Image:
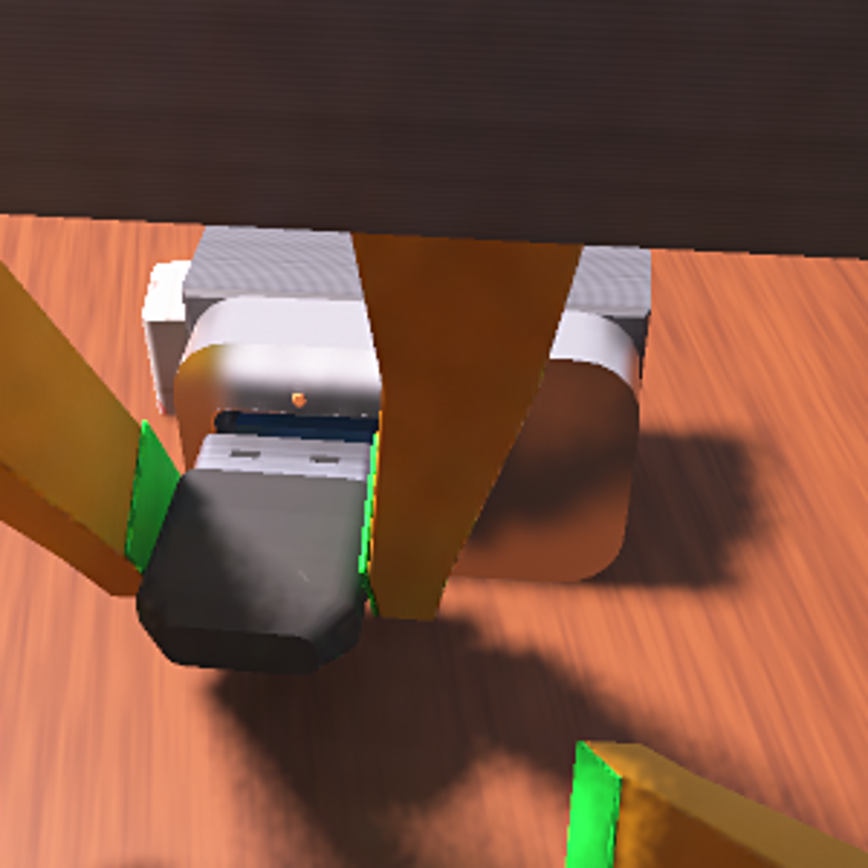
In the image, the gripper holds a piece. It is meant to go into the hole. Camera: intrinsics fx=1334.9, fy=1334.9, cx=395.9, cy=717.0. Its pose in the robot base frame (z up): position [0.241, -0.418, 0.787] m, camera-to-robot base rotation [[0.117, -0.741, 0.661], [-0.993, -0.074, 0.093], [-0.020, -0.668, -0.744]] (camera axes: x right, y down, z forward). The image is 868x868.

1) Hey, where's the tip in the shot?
(292, 458)
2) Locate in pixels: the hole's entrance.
(302, 437)
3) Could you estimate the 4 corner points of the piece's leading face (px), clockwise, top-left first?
(202, 431), (379, 443), (380, 485), (208, 473)
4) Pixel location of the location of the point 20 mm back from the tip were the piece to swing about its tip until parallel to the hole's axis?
(268, 545)
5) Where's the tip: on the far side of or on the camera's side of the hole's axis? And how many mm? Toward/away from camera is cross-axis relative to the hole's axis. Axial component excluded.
1.6 mm to the camera's side
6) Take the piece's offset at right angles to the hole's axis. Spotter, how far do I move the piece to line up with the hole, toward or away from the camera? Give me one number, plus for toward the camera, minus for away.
-1.6 mm
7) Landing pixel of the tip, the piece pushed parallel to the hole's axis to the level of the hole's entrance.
(300, 428)
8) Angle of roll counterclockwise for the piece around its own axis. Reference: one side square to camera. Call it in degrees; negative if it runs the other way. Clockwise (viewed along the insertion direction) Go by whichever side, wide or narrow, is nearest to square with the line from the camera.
16
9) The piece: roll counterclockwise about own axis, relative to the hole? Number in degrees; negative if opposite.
-1
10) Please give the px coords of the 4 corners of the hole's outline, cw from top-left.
(212, 409), (389, 419), (390, 464), (219, 455)
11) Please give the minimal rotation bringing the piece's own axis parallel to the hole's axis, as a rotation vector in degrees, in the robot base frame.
[0, 0, 0]
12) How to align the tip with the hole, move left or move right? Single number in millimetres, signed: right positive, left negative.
0.6
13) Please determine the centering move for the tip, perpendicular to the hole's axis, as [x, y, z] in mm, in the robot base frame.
[0.0, -0.2, -1.7]
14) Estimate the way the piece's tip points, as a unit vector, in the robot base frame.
[1.00, 0.00, -0.01]
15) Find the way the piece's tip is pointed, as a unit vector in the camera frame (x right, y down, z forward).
[0.12, -0.74, 0.67]
